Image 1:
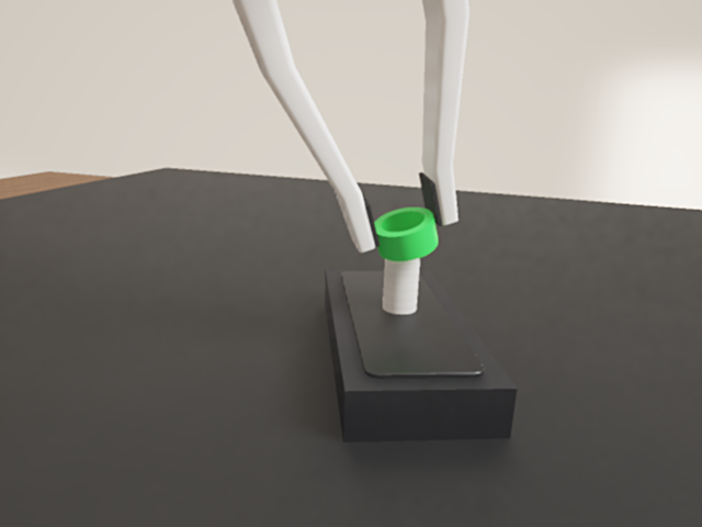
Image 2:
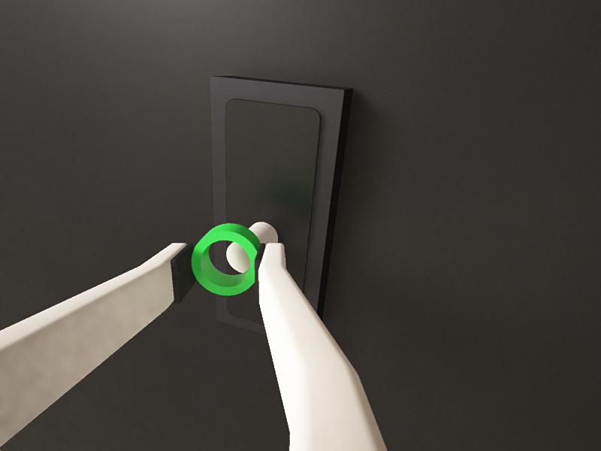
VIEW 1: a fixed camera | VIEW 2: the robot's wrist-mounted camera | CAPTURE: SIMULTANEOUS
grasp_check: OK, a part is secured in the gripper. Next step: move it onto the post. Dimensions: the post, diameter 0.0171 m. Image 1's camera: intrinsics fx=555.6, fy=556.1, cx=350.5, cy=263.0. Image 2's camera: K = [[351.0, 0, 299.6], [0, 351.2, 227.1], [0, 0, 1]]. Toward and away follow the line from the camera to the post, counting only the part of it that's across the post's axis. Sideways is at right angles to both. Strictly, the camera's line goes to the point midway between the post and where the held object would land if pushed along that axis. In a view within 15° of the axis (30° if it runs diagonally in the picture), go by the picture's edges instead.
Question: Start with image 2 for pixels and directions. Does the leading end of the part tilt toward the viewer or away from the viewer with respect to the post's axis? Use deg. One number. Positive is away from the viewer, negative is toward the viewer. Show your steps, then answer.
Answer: If it were straight, the part would be seen about 40° from end-on
It's seen about 21° from end-on
Its back end leans 40 - 21 = 19° toward the viewer, so its leading end points away from the viewer
So: +19
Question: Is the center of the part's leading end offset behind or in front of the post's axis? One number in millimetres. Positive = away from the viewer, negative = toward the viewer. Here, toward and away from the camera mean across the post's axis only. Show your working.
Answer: Image 2: leading end at (231, 253), post at (242, 257)
Image 1: leading end at (408, 246), post at (402, 259)
Let g be the gap along the axis, d the offset away from image 2's camera, and s the offset downward in image 2
s ≈ -4.8 mm
In image 2 it looks 1.9 mm out along the axis: 0.63 g + 0.77 d + 0.02 s = 1.9
In image 1 it looks 6.3 mm out along the axis: 0.96 g + 0.25 d + 0.13 s = 6.3
Solving: g = 8.3 mm, d = -4.2 mm
So: -4.2
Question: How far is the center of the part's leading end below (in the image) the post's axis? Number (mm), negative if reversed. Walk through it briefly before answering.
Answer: Leading end at (231, 253), post at (242, 257)
Gap along the axis ≈ 8.3 mm
Pushed straight on, it lands at (240, 246)
Its miss has a component of 9.9 px toward the top of the picture
Scale that way ≈ 2.08 px/mm
Offset = 9.9 / 2.08 = 4.8 mm
So: -4.8
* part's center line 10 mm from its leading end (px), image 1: (404, 228)
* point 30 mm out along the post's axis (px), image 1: (406, 199)
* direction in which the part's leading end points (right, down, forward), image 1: [0.24, 0.85, 0.48]
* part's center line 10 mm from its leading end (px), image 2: (227, 261)
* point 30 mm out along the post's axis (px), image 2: (208, 291)
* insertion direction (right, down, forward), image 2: [0.31, -0.38, 0.87]
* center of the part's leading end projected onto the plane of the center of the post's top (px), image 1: (407, 262)
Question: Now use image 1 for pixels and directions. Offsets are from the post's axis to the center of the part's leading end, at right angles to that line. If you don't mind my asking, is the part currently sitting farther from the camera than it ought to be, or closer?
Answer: closer
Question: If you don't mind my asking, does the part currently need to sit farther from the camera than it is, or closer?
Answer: farther
